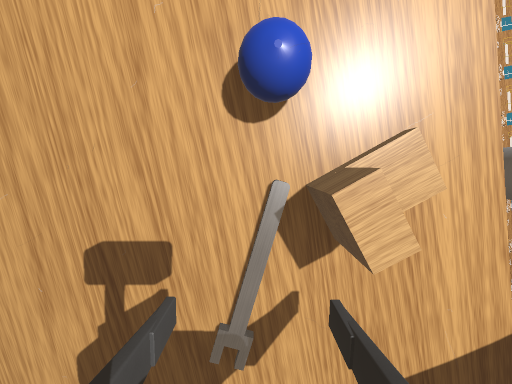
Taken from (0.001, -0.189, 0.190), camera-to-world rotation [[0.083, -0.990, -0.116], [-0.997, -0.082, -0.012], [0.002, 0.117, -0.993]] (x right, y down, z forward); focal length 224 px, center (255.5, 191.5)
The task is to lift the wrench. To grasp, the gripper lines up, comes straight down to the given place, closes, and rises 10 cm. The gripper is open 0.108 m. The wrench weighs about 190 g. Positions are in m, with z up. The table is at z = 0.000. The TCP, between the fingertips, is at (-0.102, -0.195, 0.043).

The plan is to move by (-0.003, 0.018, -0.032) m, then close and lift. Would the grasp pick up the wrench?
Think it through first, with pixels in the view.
Open fingertips: (168, 288) and (295, 290)
Their height above the table: 0.011 m
Way in: clear.
Between the pads: nothing. They close 0.003 m short of it.
Answer: No

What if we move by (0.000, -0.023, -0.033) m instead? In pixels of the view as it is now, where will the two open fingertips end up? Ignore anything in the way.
(217, 287) and (343, 289)

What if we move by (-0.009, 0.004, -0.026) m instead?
(181, 299) and (312, 301)

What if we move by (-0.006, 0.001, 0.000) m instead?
(175, 317) and (327, 320)

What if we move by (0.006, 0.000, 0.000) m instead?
(176, 301) and (330, 304)

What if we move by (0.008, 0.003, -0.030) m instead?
(185, 278) and (314, 280)

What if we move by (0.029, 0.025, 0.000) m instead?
(141, 268) and (298, 270)
